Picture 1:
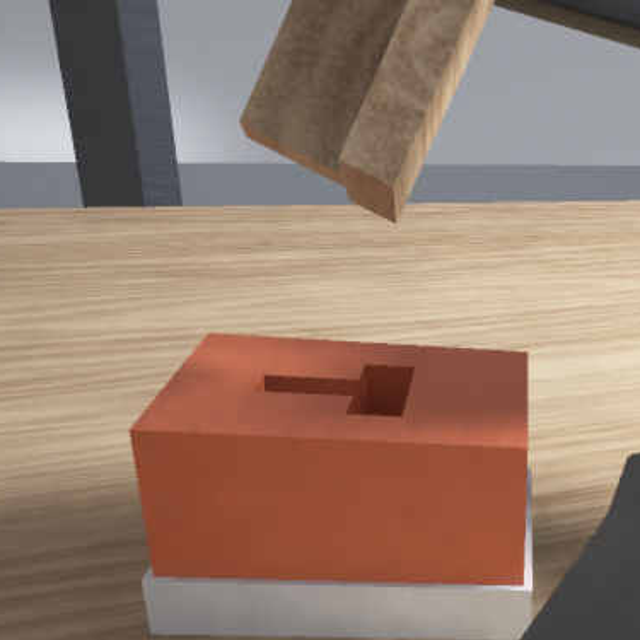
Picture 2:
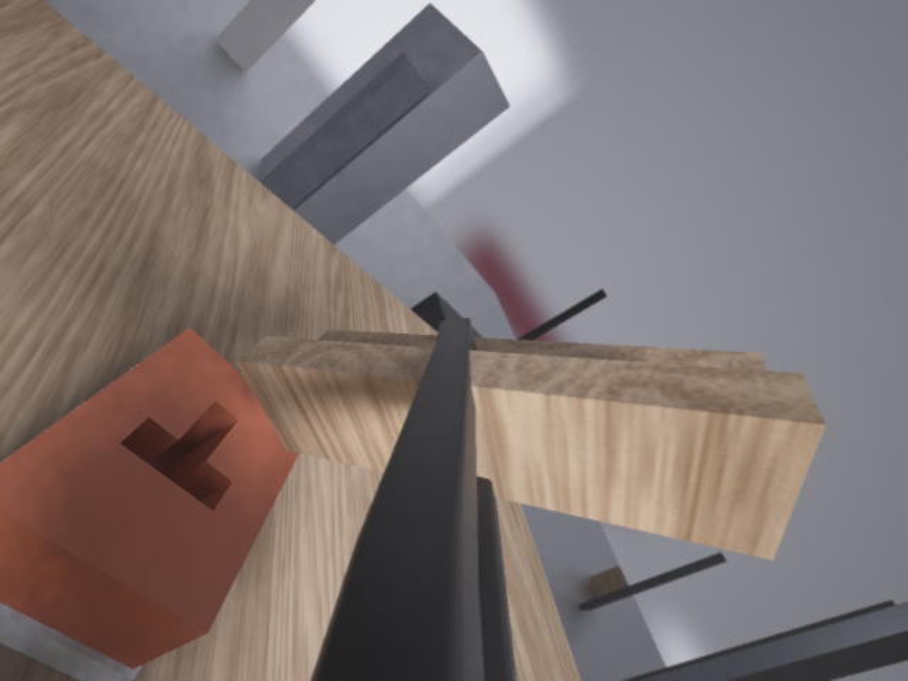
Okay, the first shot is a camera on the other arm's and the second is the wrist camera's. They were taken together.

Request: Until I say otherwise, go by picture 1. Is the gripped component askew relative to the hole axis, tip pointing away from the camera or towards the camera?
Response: towards
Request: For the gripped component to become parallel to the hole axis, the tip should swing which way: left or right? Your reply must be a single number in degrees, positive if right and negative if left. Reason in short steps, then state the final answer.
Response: Tip at x=320, y=169
30 mm back along its center line: x=368, y=59
If it were straight, that would be at x=311, y=35
The difference has a component of 56.6 px right
At about 4.29 px/mm, that's 56.6 / 4.29 = 13.2 mm
Its rear end leans asin(13.2 / 30) = 26° that way, so its tip points left
So: 26
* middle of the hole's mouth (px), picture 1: x=334, y=386
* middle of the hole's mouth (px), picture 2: x=201, y=440
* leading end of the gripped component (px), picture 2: x=301, y=372
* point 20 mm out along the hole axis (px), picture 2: x=233, y=418
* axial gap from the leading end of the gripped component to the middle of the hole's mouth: 57.1 mm
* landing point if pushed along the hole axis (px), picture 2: x=201, y=441
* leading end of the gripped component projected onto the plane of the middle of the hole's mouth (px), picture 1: x=334, y=386
